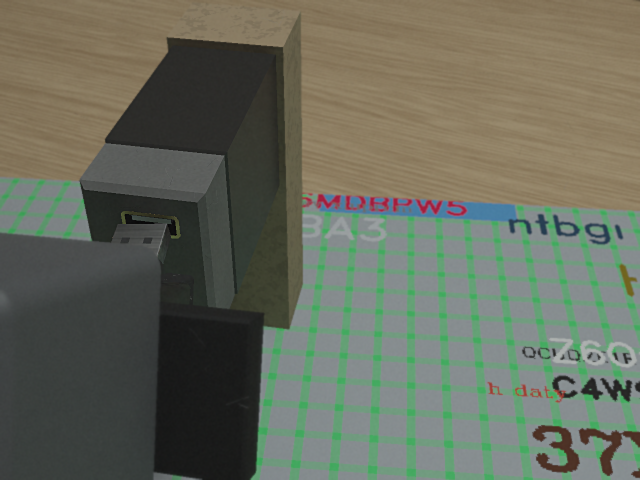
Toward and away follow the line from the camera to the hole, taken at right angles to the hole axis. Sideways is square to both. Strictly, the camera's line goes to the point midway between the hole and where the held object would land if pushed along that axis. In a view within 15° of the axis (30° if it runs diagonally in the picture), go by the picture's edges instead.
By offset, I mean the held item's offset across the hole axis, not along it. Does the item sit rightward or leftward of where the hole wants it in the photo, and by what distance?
Leftward, 1 mm
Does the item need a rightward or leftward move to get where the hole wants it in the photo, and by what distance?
Rightward, 1 mm
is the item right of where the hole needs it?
no
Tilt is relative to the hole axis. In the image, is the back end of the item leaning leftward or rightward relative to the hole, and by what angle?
Rightward, 8°
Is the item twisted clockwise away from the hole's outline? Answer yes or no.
No
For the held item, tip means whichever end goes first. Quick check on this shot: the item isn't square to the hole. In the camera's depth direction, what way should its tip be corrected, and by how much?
Away from the camera, 3°
